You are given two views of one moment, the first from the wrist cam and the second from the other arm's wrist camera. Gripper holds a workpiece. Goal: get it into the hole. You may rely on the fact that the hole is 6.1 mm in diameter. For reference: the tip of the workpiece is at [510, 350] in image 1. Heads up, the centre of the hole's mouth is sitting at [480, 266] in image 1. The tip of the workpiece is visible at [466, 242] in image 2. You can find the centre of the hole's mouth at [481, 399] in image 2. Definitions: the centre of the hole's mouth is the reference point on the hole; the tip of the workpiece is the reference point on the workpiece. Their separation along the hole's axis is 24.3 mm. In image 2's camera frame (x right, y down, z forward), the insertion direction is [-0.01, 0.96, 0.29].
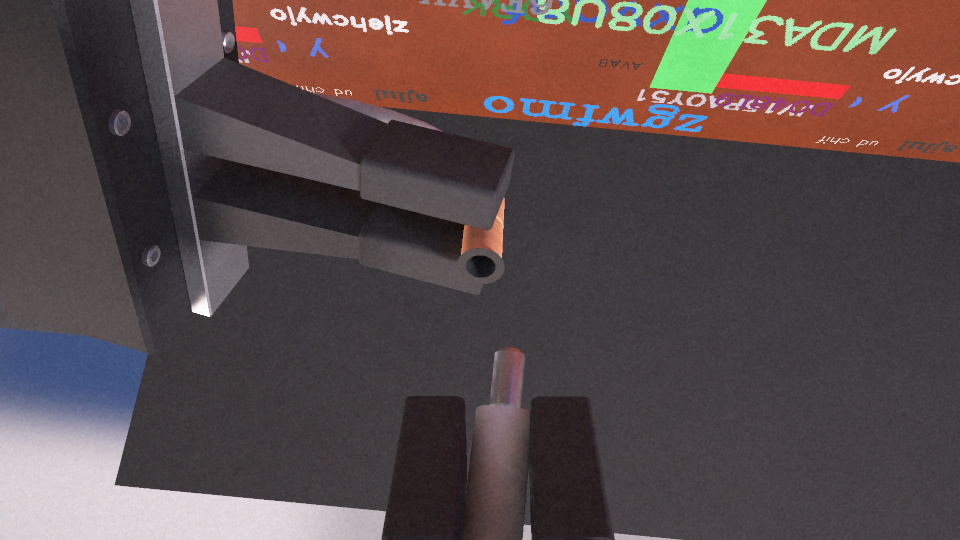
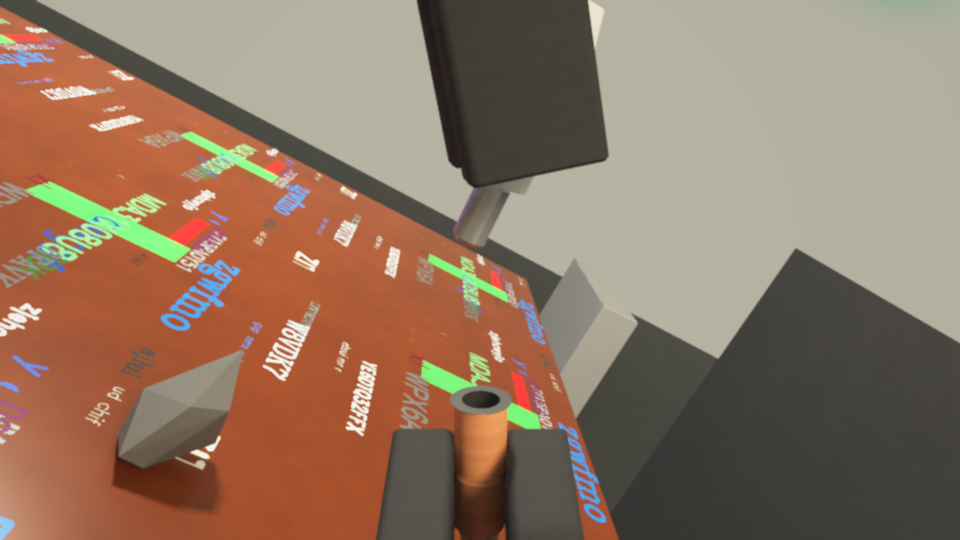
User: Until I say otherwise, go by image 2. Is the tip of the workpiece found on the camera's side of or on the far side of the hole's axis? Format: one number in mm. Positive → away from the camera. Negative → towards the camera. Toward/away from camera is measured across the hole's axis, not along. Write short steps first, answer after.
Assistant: Image 2: tip at [466, 242], hole at [481, 399]
Image 1: tip at [510, 350], hole at [480, 266]
Let g be the gap along the axis, d the offset away from image 2's camera, and s the offset to the right in image 2
s ≈ -2.5 mm
In image 2 it looks 24.5 mm out along the axis: 0.89 g + 0.46 d + 0.01 s = 24.5
In image 1 it looks 6.5 mm across the axis (right is positive): 1.0 d - 0.06 s = 6.5
Solving: g = 24.3 mm, d = 6.4 mm
Answer: 6.4
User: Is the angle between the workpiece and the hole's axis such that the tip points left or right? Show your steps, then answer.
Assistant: Tip at [466, 242]
10 mm back along its center line: [494, 185]
If it were straight, that would be at [466, 179]
The difference has a component of 27.2 px right
At about 6.49 px/mm, that's 27.2 / 6.49 = 4.2 mm
Its back end leans asin(4.2 / 10) = 25° that way, so its tip points left
Answer: Left
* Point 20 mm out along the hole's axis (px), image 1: [474, 338]
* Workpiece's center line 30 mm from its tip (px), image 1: [492, 528]
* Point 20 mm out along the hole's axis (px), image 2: [482, 280]
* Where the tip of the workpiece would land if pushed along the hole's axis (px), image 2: [465, 381]
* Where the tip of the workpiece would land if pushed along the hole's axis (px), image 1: [513, 261]
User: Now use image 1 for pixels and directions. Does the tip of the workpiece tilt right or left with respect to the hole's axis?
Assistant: Right
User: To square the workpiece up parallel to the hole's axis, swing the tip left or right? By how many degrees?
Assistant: Left, 3°
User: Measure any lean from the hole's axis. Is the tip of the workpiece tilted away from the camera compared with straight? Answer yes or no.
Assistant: no
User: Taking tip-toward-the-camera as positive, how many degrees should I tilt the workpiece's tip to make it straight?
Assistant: -25 degrees
